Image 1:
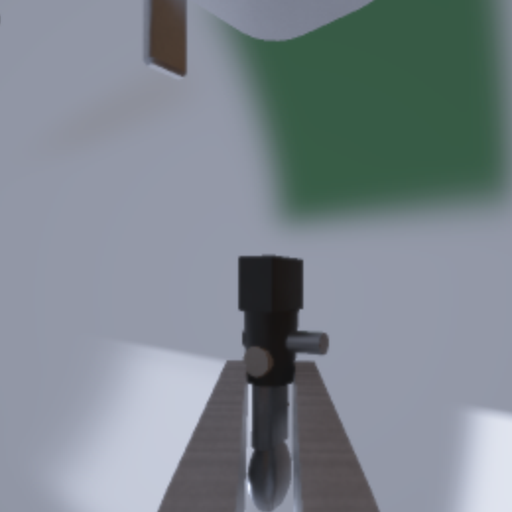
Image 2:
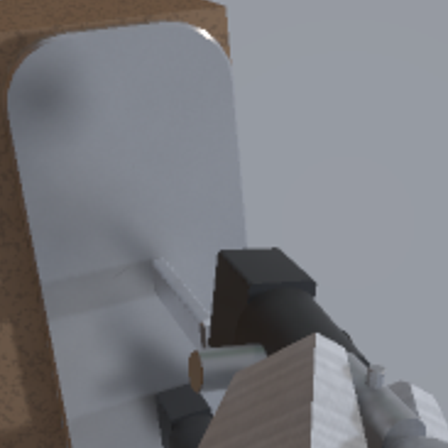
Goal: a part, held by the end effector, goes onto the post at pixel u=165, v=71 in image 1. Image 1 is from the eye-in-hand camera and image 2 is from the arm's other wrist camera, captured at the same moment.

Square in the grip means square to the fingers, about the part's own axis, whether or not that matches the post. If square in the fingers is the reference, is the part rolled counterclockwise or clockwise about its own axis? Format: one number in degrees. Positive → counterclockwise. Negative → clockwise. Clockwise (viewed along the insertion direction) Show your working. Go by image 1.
Across its leading end, its midline runs from (254, 258) to (290, 257)
Square in the fingers, that would run from (251, 257) to (292, 258)
So it's rolled about 30° counterclockwise
=> 30
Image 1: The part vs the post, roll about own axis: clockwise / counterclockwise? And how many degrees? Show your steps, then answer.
Across its leading end, its midline runs from (254, 258) to (290, 257)
Matched to the post, that would run from (257, 258) to (287, 256)
So it's rolled about 11° clockwise
=> 11 degrees clockwise
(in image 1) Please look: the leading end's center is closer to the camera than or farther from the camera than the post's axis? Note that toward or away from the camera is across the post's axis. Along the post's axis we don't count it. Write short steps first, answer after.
Image 1: leading end at (272, 257), post at (165, 71)
Image 2: leading end at (243, 297), post at (210, 341)
Let g be the gap along the axis, d the offset away from image 1's camera, and s the offset to the right in image 1
s ≈ 18.8 mm
In image 1 it looks 29.8 mm out along the axis: 0.91 g + 0.42 d - 0.06 s = 29.8
In image 2 it looks 6.1 mm across the axis (right is positive): 0.96 d - 0.26 s = 6.1
Solving: g = 28.7 mm, d = 11.4 mm
=> Farther
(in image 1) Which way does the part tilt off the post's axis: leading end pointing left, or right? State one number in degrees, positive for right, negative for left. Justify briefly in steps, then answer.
Leading end at (272, 257)
30 mm back along its center line: (270, 411)
If it were straight, that would be at (270, 410)
The difference has a component of 0.1 px right
At about 5.07 px/mm, that's 0.1 / 5.07 = 0.0 mm
Its rear end leans asin(0.0 / 30) = 0° that way
=> 0
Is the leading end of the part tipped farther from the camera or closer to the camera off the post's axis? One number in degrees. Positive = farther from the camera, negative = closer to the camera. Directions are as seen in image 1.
1
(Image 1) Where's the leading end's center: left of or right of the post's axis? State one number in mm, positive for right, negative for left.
18.8
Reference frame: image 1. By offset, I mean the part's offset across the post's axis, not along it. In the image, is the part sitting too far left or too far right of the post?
Right
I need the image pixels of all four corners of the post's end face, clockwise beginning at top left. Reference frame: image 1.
(147, 66), (151, 63), (183, 77), (178, 79)
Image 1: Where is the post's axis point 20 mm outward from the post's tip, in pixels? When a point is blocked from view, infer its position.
(165, 197)
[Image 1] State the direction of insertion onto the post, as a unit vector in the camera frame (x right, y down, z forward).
[0.01, -1.00, -0.03]
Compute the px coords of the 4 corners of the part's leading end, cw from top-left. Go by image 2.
(216, 249), (280, 246), (268, 341), (206, 347)
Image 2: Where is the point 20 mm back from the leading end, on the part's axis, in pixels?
(316, 378)
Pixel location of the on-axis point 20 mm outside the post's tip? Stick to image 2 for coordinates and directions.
(260, 404)
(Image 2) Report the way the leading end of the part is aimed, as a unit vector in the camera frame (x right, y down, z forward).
[-0.46, -0.33, 0.82]
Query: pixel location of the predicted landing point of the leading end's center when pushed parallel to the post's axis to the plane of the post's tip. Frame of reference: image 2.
(169, 218)
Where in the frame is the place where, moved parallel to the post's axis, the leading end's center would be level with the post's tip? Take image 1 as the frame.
(273, 107)
